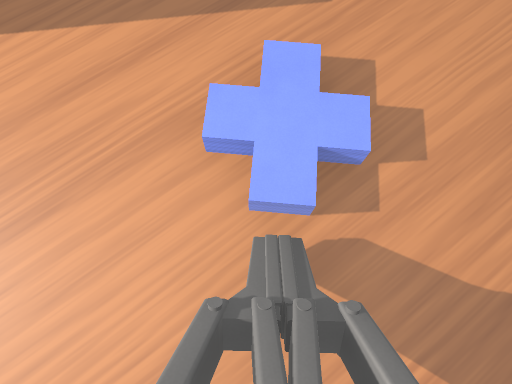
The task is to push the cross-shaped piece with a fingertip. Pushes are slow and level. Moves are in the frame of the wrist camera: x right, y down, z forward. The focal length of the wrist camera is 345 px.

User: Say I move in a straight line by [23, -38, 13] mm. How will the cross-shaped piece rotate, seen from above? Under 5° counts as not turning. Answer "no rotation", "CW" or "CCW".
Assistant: CCW

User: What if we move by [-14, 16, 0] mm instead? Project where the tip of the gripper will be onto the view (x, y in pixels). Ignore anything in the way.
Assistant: [242, 289]

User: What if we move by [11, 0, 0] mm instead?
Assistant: [303, 251]

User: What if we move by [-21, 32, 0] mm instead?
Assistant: [226, 328]

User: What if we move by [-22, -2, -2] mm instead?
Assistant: [222, 247]
